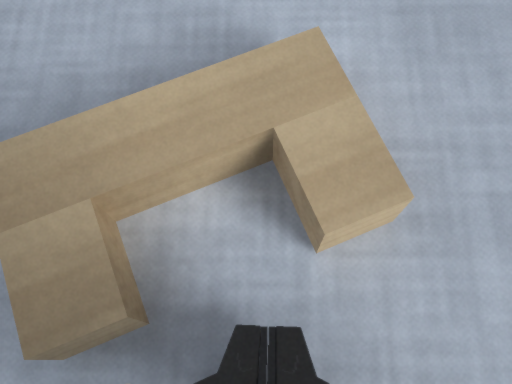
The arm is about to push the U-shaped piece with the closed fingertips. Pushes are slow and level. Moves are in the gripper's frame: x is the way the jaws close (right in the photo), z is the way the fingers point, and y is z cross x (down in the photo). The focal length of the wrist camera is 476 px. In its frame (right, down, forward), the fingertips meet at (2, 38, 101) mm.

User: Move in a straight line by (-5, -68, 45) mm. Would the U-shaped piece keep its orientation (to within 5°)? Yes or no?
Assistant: No

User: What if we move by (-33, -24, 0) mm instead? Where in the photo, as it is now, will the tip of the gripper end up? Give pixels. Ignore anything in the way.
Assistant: (107, 257)

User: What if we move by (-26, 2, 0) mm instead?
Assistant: (146, 374)
